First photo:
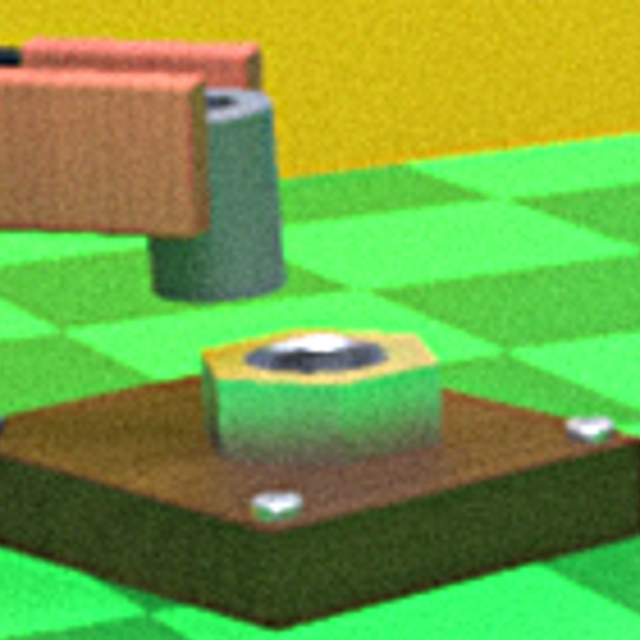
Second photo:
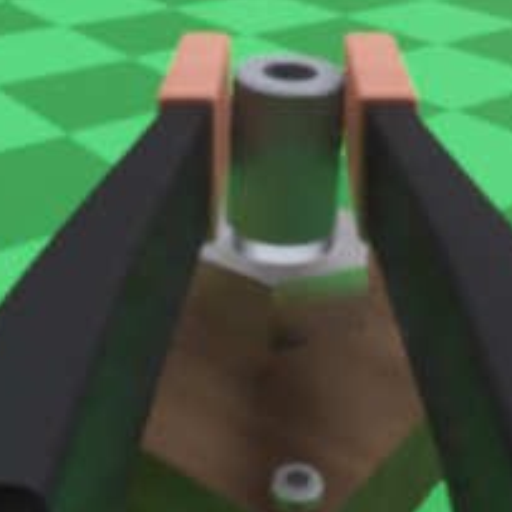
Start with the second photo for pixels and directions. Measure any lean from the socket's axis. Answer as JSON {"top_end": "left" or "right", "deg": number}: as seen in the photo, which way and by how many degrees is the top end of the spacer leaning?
{"top_end": "right", "deg": 2}
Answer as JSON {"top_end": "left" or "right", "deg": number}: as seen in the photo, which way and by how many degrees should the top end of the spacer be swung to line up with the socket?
{"top_end": "left", "deg": 2}
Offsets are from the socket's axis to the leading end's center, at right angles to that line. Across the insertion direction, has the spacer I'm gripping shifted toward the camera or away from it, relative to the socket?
It has shifted toward the camera.
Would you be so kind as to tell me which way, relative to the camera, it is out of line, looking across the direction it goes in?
Toward the camera
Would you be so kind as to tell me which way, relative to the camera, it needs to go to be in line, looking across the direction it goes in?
Away from the camera
